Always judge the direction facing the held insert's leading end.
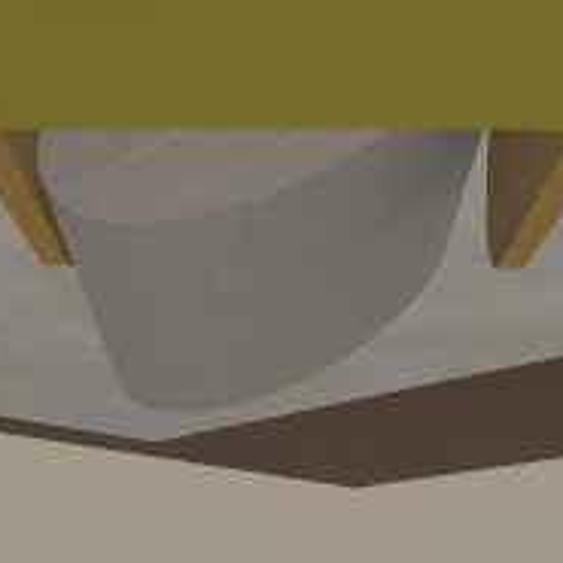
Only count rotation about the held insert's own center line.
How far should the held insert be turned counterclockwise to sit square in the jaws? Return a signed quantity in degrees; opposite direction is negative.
29
